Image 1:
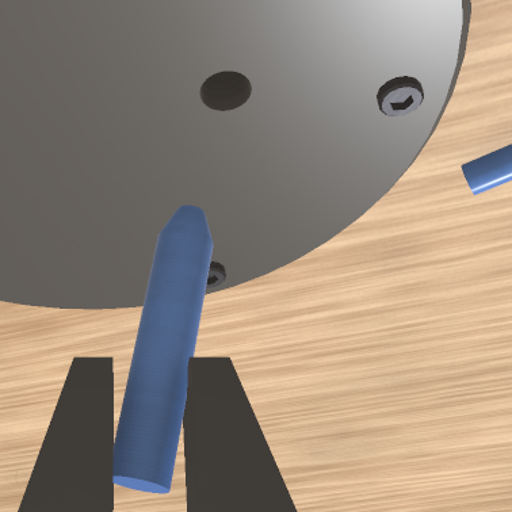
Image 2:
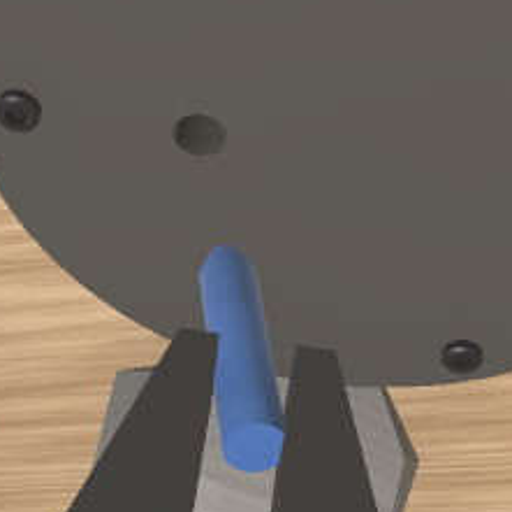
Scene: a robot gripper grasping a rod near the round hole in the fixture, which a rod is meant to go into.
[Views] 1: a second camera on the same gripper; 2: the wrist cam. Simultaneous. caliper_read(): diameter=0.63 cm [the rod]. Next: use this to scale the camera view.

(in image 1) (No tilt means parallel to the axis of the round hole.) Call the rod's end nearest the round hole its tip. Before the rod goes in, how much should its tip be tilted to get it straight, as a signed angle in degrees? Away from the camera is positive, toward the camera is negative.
+10°
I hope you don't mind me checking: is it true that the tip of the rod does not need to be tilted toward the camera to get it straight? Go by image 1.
Yes
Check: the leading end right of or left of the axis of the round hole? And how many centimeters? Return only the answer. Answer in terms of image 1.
0.56 cm left
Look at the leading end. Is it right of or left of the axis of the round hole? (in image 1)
left
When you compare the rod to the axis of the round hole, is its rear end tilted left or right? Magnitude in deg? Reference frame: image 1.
14° left
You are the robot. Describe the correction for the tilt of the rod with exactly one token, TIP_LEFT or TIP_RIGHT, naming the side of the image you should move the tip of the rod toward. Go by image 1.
TIP_LEFT
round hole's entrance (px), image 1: [225, 91]
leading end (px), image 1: [191, 212]
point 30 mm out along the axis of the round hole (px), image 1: [249, 281]
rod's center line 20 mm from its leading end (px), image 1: [158, 378]
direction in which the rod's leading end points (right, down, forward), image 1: [0.21, -0.88, 0.42]
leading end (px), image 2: [224, 255]
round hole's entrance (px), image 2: [200, 135]
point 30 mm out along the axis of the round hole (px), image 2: [161, 321]
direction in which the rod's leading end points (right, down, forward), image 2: [-0.10, -0.64, 0.76]
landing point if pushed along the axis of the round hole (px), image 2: [245, 137]
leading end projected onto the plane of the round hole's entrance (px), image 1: [182, 95]
